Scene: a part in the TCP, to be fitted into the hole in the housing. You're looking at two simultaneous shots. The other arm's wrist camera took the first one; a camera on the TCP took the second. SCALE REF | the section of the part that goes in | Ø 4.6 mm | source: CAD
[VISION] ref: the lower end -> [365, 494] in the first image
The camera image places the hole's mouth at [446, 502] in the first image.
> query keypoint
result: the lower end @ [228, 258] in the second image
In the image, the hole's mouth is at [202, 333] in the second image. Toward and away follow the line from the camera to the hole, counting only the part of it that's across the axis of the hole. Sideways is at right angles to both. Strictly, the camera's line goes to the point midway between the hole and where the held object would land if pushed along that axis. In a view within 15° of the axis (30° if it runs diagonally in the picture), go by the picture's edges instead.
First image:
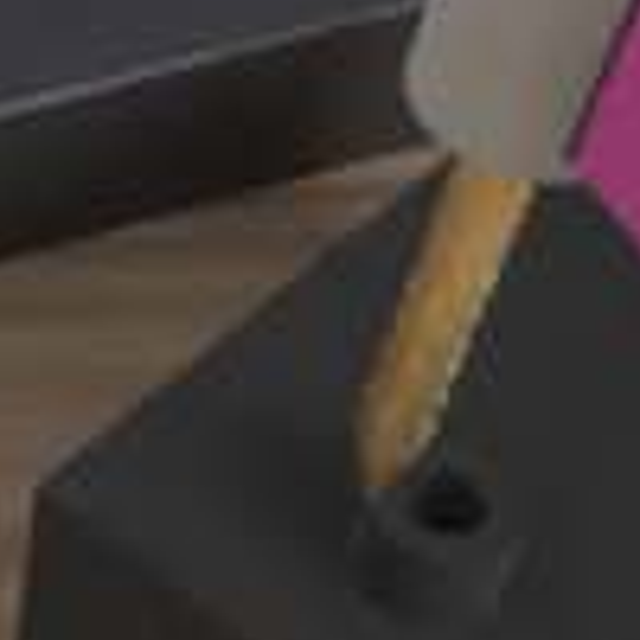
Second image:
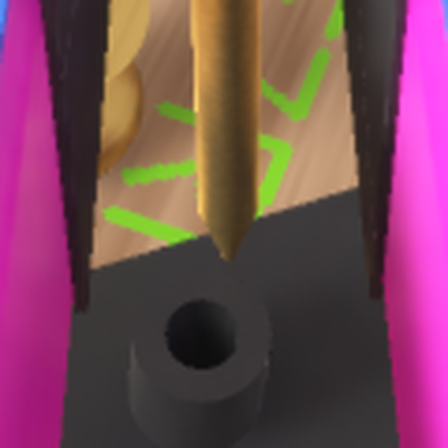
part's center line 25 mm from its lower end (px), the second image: [227, 41]
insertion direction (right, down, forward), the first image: [0.02, 0.67, 0.74]
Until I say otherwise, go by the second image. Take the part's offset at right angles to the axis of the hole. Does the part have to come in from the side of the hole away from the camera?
Yes
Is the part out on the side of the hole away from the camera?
Yes
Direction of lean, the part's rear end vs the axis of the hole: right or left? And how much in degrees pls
left, 4.4°
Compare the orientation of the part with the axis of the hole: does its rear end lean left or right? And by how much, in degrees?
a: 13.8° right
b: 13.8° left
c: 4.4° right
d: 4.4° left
d
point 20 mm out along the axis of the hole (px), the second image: [221, 161]
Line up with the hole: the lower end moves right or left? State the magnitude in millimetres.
left, 1.3 mm
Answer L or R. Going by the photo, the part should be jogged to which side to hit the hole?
L
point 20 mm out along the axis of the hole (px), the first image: [511, 292]
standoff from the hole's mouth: 1.4 mm
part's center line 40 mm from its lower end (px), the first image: [540, 58]
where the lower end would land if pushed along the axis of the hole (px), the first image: [361, 507]
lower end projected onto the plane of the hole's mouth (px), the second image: [227, 269]
